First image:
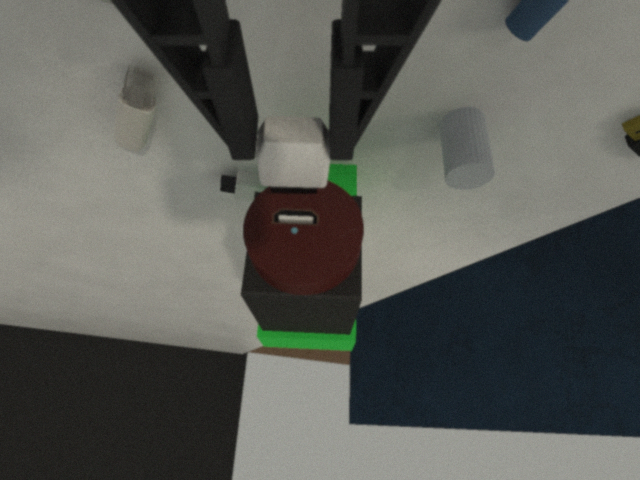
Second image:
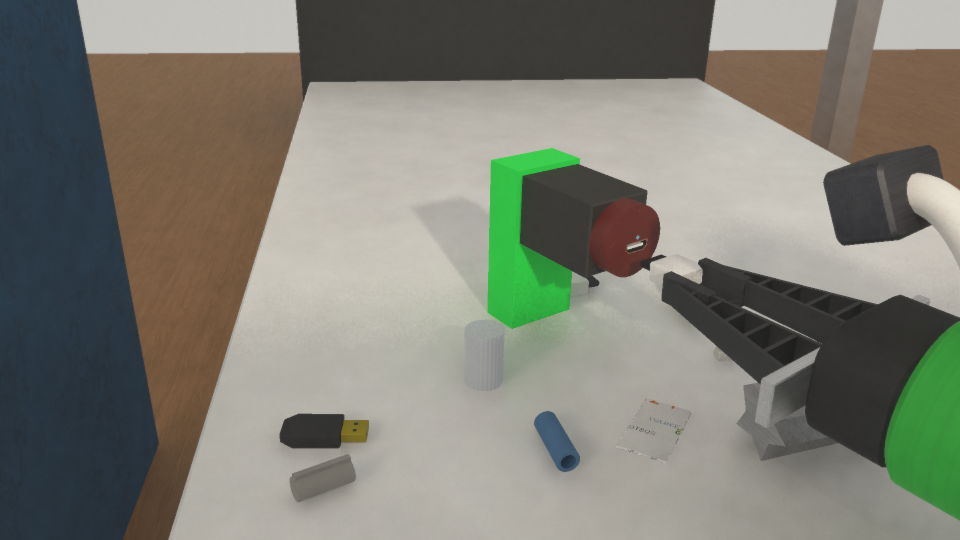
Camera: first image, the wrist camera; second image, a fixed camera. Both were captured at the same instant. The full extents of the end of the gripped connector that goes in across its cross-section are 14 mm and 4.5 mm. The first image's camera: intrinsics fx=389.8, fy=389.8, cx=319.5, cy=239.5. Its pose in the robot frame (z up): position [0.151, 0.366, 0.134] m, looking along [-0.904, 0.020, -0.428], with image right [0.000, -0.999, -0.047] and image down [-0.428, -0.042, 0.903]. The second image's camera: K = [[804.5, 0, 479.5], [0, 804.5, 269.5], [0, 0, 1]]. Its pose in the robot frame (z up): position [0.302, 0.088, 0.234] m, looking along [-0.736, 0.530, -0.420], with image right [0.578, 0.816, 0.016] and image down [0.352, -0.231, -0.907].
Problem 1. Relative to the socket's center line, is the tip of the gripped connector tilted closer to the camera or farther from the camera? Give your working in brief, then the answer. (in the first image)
If it were straight, the gripped connector would be seen about 33° from end-on
It's seen about 29° from end-on
Its tail end leans 33 - 29 = 4° closer to the camera, so its tip points farther from the camera
Answer: farther

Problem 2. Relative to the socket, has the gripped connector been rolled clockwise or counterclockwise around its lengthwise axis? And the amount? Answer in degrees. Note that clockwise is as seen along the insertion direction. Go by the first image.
3° counterclockwise

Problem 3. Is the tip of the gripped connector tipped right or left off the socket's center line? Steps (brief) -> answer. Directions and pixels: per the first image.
Tip at (294, 187)
20 mm back along its center line: (293, 149)
If it were straight, that would be at (289, 145)
The difference has a component of 3.7 px right
At about 3.8 px/mm, that's 3.7 / 3.8 = 1.0 mm
Its tail end leans asin(1.0 / 20) = 3° that way, so its tip points left
Answer: left

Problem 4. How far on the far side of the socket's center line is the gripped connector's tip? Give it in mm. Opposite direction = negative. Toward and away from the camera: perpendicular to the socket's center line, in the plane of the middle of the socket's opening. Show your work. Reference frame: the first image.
The first image: tip at (294, 187), socket at (295, 216)
The second image: tip at (650, 261), socket at (636, 246)
Let g be the gap along the axis, d the offset away from the first image's camera, and s the offset to the right in the first image
s ≈ 0.6 mm
In the first image it looks 9.1 mm out along the axis: 0.48 g + 0.87 d = 9.1
In the second image it looks 9.7 mm out along the axis: 0.78 g + 0.39 d - 0.48 s = 9.7
Solving: g = 10.5 mm, d = 4.7 mm
Answer: +4.7

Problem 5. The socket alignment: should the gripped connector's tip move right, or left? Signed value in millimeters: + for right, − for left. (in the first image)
-0.6
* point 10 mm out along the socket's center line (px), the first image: (293, 201)
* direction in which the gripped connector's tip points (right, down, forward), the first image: [-0.06, 0.37, 0.93]
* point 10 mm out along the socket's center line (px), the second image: (650, 253)
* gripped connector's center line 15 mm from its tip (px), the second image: (671, 270)
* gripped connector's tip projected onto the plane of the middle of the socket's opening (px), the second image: (635, 254)
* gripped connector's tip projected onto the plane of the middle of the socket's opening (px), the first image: (296, 204)
